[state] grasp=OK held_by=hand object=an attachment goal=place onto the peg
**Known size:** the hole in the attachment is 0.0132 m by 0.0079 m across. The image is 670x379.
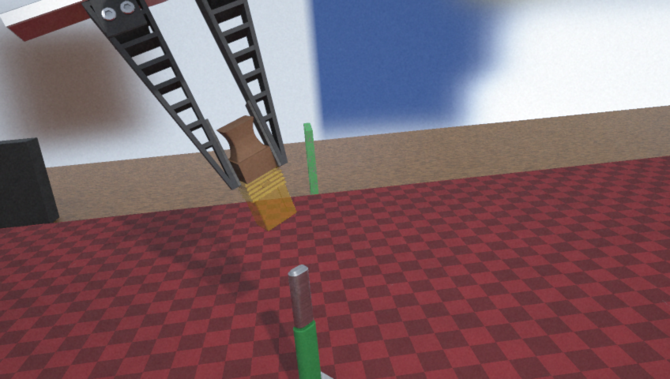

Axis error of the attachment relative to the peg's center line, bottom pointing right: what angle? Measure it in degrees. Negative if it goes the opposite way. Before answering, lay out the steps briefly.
Bottom at (277, 218)
50 mm back along its center line: (237, 129)
If it were straight, that would be at (264, 120)
The difference has a component of 27.4 px left
At about 2.18 px/mm, that's 27.4 / 2.18 = 12.6 mm
Its upper end leans asin(12.6 / 50) = 15° that way, so its bottom points right
Answer: 15

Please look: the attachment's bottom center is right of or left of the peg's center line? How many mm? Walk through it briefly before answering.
Bottom at (277, 218), peg at (297, 268)
Gap along the axis ≈ 30.4 mm
Pushed straight on, it lands at (283, 272)
Its miss has a component of 14.4 px left
Scale that way ≈ 1.91 px/mm
Offset = 14.4 / 1.91 = 7.5 mm
Answer: 7.5 mm left

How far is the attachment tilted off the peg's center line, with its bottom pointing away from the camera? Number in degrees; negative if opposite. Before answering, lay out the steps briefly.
If it were straight, the attachment would be seen about 69° from end-on
It's seen about 62° from end-on
Its upper end leans 69 - 62 = 7° toward the camera, so its bottom points away from the camera
Answer: 7

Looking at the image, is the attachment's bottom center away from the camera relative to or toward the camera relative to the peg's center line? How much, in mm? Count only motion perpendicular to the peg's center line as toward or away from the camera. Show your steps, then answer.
Bottom at (277, 218), peg at (297, 268)
Gap along the axis ≈ 30.4 mm
Pushed straight on, it lands at (283, 272)
Its miss has a component of 2.2 px toward the camera
Scale that way ≈ 0.89 px/mm
Offset = 2.2 / 0.89 = 2.5 mm
Answer: 2.5 mm toward

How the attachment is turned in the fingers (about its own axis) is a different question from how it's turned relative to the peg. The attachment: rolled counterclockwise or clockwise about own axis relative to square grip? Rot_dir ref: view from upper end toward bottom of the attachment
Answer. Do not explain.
counterclockwise

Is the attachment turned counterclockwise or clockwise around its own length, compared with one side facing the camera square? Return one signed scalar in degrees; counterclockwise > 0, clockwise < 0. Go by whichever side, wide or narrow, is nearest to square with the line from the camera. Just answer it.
20
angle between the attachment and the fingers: 21°
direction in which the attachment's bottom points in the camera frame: [0.30, 0.84, 0.45]
